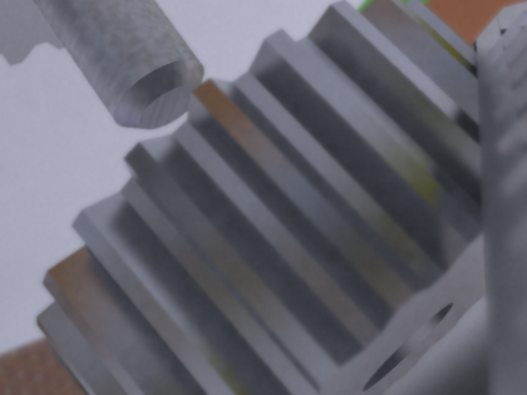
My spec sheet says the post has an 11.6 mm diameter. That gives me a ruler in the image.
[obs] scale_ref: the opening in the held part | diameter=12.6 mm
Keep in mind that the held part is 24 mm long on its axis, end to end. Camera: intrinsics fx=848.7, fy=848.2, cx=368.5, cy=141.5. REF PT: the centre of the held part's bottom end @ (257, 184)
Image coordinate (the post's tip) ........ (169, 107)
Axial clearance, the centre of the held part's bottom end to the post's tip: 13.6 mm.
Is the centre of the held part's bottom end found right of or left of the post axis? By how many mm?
right, 3.0 mm

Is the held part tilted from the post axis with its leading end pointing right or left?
left

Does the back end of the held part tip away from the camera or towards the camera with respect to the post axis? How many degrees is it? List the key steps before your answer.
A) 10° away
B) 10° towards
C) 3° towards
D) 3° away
Leading end at (257, 184)
20 mm back along its center line: (383, 320)
If it were straight, that would be at (367, 336)
The difference has a component of 0.9 px towards the camera
At about 0.9 px/mm, that's 0.9 / 0.9 = 1.0 mm
Its back end leans asin(1.0 / 20) = 3° that way, so its leading end points away from the camera
So: C

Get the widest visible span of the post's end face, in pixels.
68 px

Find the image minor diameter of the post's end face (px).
28 px

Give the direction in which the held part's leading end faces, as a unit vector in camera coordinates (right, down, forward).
[-0.68, -0.68, 0.29]

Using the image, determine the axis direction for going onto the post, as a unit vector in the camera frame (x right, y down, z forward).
[-0.59, -0.76, 0.26]

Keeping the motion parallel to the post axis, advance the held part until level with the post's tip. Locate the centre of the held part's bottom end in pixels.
(190, 90)

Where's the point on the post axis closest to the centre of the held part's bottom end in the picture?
(236, 201)
